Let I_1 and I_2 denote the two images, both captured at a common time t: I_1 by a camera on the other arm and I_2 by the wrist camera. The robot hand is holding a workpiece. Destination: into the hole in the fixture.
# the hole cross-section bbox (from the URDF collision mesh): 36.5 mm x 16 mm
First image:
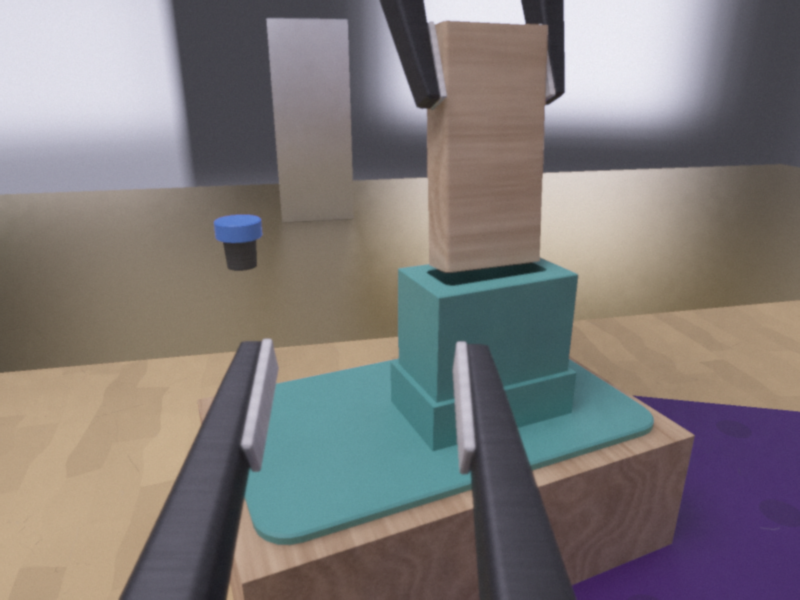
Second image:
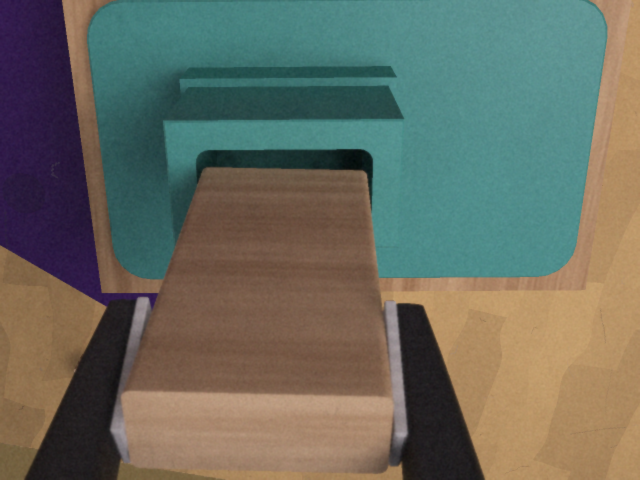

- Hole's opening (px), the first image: (487, 270)
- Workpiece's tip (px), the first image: (484, 262)
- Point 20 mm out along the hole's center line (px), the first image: (490, 207)
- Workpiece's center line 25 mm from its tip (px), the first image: (485, 181)
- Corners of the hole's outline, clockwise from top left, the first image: (423, 271), (520, 256), (550, 270), (447, 287)
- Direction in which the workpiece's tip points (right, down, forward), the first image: [0.03, 0.96, 0.27]
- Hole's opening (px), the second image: (284, 186)
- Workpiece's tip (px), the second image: (284, 197)
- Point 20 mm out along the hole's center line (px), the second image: (281, 222)
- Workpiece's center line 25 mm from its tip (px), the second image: (277, 259)
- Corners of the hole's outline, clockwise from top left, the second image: (194, 150), (373, 148), (371, 222), (200, 223)
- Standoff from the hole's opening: 2.2 mm
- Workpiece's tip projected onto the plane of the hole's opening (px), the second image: (284, 194)
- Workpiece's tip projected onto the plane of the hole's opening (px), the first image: (484, 269)

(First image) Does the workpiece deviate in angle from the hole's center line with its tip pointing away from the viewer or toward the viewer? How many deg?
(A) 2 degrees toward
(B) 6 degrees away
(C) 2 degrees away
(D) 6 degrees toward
D

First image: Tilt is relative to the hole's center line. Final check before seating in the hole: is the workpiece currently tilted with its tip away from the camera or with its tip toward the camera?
It is tilted with its tip 6° toward the camera.

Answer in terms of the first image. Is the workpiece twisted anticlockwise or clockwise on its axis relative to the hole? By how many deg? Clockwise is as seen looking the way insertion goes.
1 degree clockwise

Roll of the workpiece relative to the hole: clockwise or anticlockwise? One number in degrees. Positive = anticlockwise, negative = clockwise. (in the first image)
-1

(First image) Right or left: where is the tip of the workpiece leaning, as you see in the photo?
right

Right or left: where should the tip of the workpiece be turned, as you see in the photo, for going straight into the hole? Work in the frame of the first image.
left

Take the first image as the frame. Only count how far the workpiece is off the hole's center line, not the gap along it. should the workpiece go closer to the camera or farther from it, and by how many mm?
closer to the camera, 1.4 mm
